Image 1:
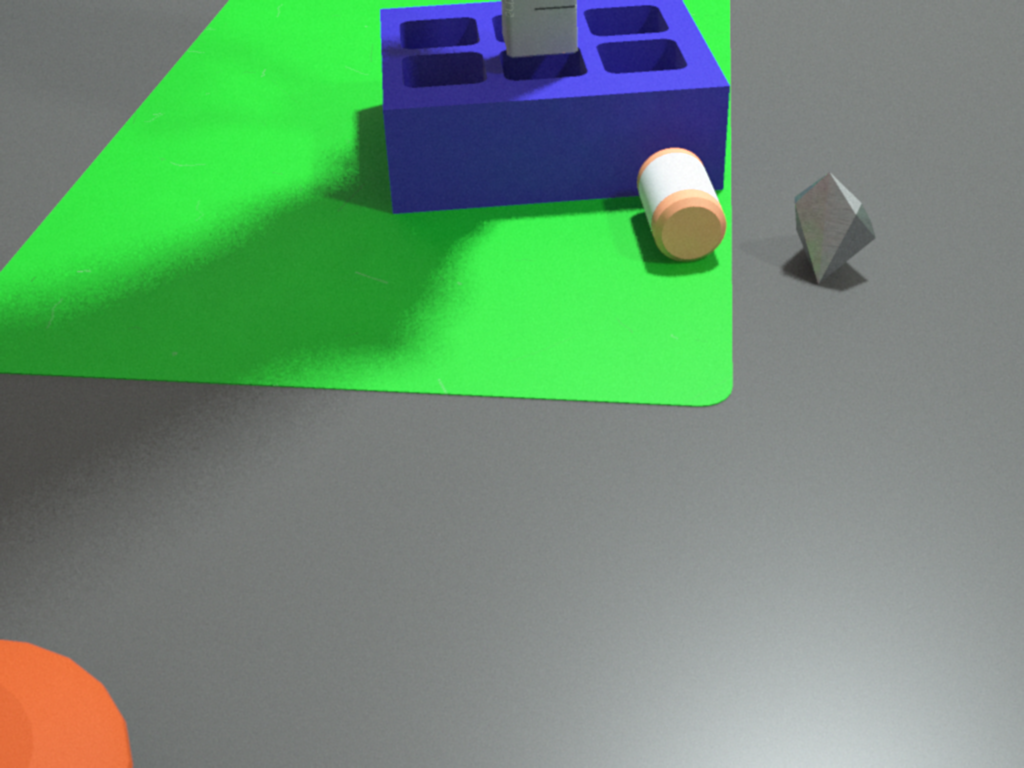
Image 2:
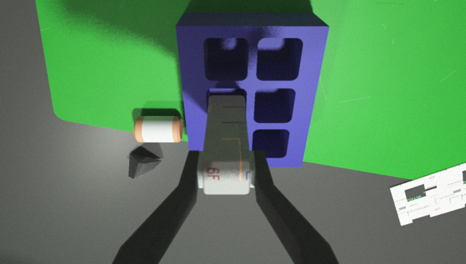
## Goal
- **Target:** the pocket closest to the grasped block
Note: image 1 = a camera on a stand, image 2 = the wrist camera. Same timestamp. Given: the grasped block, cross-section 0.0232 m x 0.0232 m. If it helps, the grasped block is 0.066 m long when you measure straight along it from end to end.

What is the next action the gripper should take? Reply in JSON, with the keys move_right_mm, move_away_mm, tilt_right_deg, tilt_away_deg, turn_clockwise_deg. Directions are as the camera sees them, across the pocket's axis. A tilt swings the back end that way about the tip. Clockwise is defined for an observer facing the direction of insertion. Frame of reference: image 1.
{"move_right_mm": 1.0, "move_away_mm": -0.2, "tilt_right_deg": 0, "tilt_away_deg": 0, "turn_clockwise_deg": 0}
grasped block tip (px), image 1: [539, 43]
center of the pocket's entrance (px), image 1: [542, 62]
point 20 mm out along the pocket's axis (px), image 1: [541, 4]
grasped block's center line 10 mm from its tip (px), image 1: [538, 14]
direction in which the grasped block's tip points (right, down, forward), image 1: [0.04, 0.81, 0.58]
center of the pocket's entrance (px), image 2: [226, 106]
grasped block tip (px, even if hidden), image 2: [226, 110]
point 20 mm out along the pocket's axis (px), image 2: [226, 121]
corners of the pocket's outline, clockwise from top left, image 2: [205, 88], [247, 88], [245, 123], [207, 123]
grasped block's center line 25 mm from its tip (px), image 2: [226, 131]
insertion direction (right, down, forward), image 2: [-0.02, -0.57, 0.82]
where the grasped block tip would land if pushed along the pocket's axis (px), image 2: [227, 105]
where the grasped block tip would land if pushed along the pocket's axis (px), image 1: [539, 62]
